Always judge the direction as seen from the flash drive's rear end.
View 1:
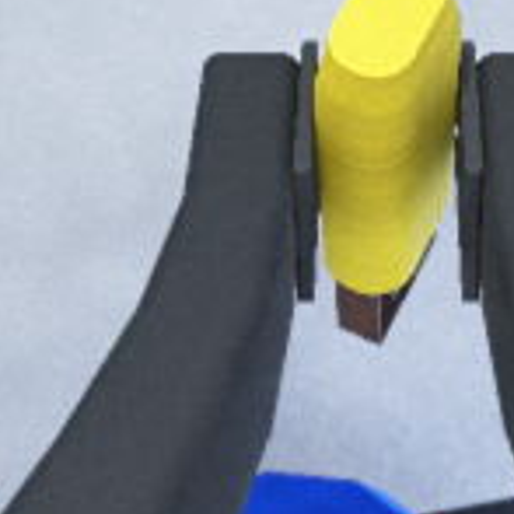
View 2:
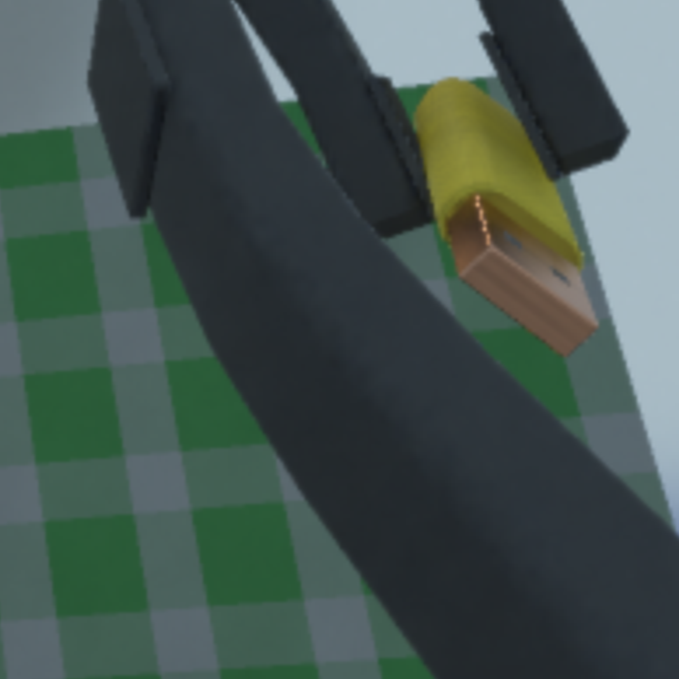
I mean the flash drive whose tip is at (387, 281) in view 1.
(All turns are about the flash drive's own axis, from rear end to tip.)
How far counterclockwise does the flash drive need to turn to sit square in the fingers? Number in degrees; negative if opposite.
25.6
